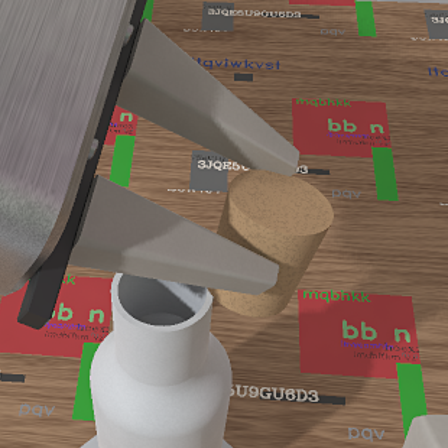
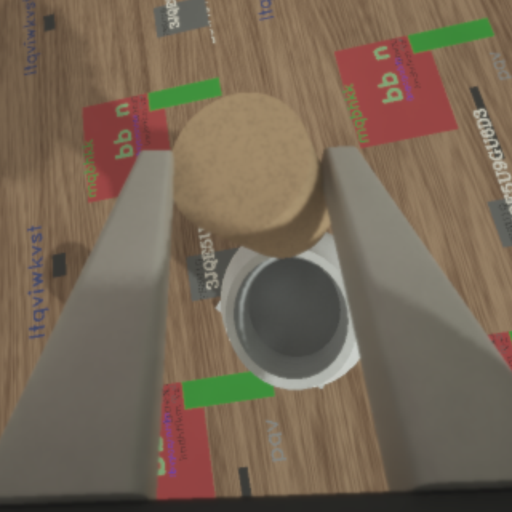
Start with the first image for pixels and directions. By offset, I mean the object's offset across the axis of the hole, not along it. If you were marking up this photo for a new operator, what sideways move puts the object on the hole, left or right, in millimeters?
Left, 25.6 mm

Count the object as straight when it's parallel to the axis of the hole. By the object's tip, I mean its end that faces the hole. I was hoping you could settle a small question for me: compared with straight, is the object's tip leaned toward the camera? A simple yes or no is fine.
Yes

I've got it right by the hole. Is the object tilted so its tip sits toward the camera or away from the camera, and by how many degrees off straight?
Tip toward the camera, 12°

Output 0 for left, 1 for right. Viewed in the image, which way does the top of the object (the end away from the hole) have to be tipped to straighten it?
0

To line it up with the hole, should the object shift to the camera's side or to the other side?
the other side

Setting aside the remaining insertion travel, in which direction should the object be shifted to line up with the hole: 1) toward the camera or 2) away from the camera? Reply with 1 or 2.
2
